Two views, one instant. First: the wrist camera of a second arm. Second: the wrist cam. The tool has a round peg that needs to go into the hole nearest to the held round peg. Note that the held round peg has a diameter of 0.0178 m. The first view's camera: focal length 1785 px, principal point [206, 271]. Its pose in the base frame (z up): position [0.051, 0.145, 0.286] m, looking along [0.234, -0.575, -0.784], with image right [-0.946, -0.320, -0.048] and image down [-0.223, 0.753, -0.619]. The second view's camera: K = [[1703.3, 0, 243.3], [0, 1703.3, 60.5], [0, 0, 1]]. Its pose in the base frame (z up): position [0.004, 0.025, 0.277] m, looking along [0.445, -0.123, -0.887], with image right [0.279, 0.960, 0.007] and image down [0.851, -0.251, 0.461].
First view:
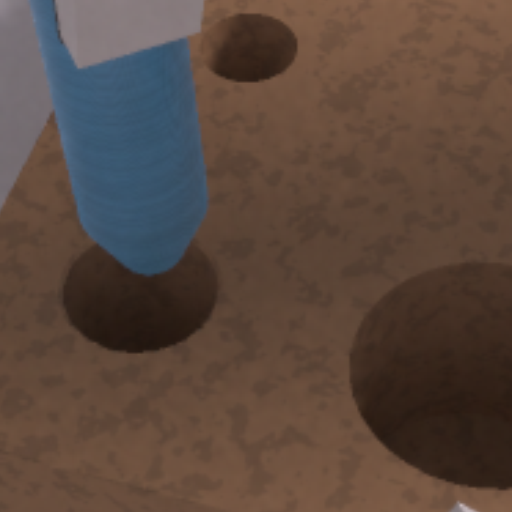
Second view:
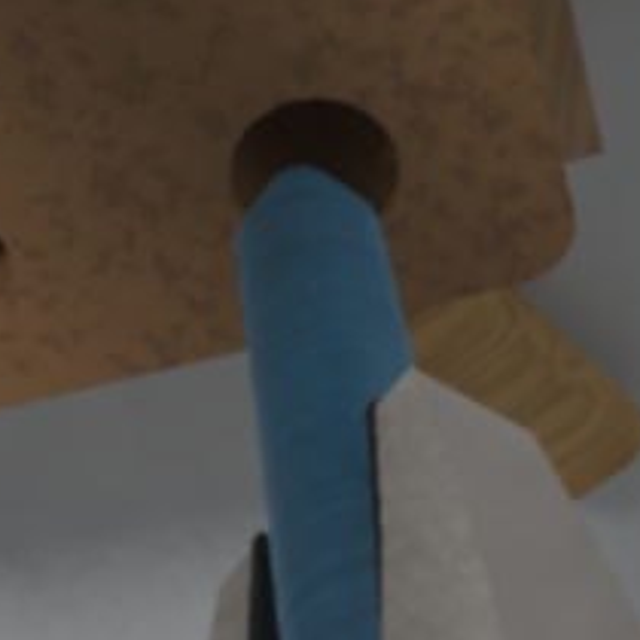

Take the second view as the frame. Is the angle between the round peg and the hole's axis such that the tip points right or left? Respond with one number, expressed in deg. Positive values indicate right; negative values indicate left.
-3.4
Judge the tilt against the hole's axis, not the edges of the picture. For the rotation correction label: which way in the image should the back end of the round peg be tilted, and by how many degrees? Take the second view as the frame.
Left, 3.4°
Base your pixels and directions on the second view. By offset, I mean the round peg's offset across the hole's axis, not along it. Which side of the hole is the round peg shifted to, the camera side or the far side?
The camera side, 1.2 mm.
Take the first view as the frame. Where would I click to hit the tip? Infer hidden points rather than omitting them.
[151, 247]
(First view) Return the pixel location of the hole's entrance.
[140, 287]
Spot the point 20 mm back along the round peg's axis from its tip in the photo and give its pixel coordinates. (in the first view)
[135, 158]
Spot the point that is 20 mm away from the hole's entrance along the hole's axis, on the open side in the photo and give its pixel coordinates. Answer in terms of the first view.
[128, 196]
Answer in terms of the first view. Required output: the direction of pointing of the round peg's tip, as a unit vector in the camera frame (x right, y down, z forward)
[0.08, 0.58, 0.81]
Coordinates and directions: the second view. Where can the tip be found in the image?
[300, 197]
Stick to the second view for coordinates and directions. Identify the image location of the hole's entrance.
[314, 174]
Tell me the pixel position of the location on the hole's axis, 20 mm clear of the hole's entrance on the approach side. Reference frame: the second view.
[322, 260]
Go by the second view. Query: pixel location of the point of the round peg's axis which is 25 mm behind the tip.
[321, 313]
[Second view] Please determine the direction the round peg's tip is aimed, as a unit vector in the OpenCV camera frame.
[-0.07, -0.46, 0.89]
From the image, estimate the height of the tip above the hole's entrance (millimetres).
7.4
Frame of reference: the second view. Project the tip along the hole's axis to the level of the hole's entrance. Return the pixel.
[298, 167]
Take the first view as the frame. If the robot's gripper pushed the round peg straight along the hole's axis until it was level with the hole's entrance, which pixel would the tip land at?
[155, 280]
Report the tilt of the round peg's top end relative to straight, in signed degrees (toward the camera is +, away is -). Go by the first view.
+2.6°
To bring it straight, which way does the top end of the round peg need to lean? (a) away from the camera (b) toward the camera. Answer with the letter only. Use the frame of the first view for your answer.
a
